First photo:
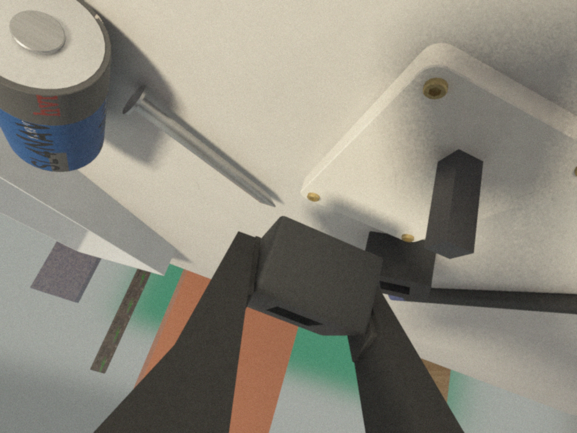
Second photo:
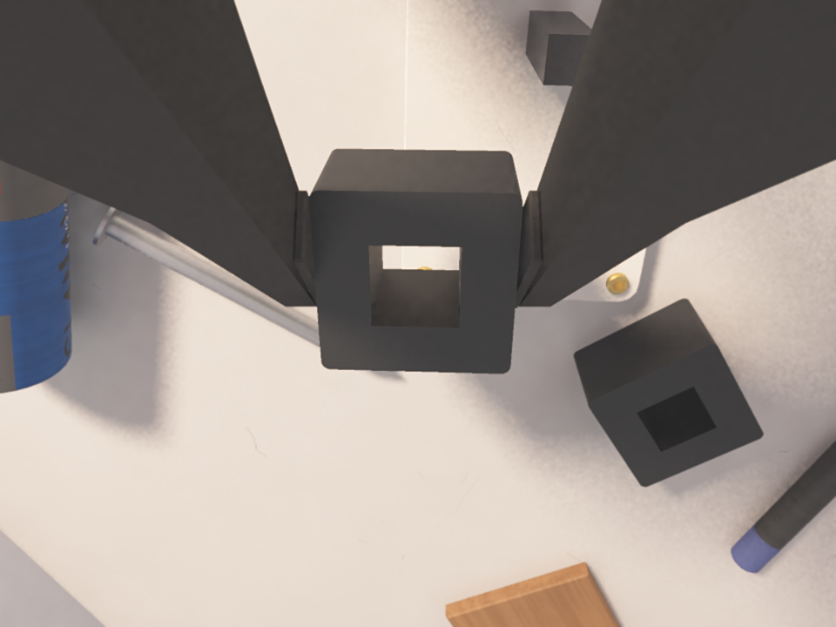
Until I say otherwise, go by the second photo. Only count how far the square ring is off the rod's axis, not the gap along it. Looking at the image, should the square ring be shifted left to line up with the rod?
No
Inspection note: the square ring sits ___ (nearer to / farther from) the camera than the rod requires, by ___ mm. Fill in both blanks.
Farther from, 23.2 mm
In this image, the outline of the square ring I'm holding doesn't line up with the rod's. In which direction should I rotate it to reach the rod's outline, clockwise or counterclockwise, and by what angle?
Clockwise, 2°.
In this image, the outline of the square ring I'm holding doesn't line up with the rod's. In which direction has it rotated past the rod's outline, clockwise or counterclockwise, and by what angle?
Counterclockwise, 2°.
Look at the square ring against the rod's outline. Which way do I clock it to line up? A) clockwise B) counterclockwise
A
